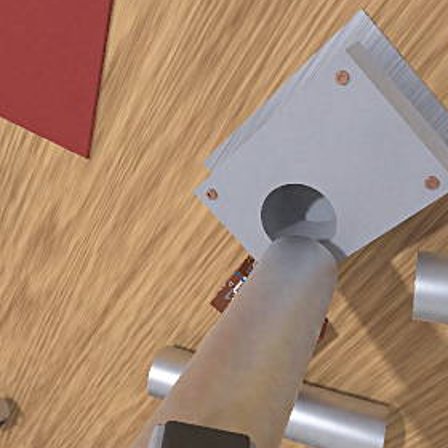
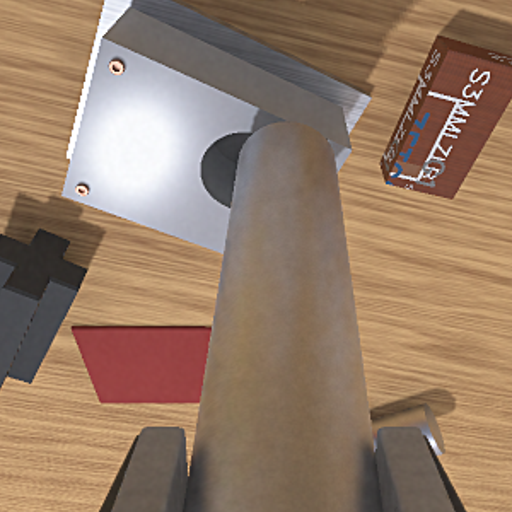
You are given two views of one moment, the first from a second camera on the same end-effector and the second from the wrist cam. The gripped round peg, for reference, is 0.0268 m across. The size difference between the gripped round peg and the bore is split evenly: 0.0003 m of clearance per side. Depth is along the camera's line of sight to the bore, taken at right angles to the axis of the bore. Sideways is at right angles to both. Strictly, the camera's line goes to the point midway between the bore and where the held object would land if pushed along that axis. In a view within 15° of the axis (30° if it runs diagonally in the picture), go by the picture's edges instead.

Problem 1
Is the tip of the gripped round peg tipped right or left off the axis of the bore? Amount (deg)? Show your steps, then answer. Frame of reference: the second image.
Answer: Tip at (286,166)
50 mm back along its center line: (285,297)
If it were straight, that would be at (289,295)
The difference has a component of 3.5 px left
At about 5.06 px/mm, that's 3.5 / 5.06 = 0.7 mm
Its back end leans asin(0.7 / 50) = 1° that way, so its tip points right
Answer: Right, 1°
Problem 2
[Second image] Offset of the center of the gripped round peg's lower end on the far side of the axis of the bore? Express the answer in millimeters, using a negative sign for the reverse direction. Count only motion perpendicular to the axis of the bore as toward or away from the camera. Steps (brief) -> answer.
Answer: The second image: tip at (286,166), bore at (245,173)
The first image: tip at (299,270), bore at (297,220)
Let g be the gap along the axis, d the offset away from the second image's camera, and s the offset to the right in the second image
s ≈ 11.6 mm
In the second image it looks -3.3 mm out along the axis: 0.52 g + 0.85 d - 0.06 s = -3.3
In the first image it looks 9.2 mm across the axis (right is positive): -1.0 d + 0.04 s = 9.2
Solving: g = 9.3 mm, d = -8.7 mm
Answer: -8.7
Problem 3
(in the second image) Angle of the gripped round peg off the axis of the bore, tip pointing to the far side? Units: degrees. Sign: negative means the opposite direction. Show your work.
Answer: If it were straight, the gripped round peg would be seen about 30° from end-on
It's seen about 31° from end-on
Its back end leans 31 - 30 = 1° to the far side, so its tip points to the near side
Answer: -1
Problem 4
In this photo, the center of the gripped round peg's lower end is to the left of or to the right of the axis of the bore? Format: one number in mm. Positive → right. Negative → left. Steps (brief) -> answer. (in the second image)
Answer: Tip at (286,166), bore at (245,173)
Gap along the axis ≈ 9.4 mm
Pushed straight in, it lands at (286,149)
Its miss has a component of 39.5 px right
Scale that way ≈ 3.39 px/mm
Offset = 39.5 / 3.39 = 11.7 mm
Answer: 11.7
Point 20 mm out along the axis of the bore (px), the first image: (281,247)
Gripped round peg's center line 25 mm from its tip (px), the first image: (278,312)
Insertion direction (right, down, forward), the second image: [0.01, -0.62, 0.78]
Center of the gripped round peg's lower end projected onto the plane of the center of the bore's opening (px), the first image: (306,256)
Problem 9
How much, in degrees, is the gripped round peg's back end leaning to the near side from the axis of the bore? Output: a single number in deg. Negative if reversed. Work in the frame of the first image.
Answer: 1
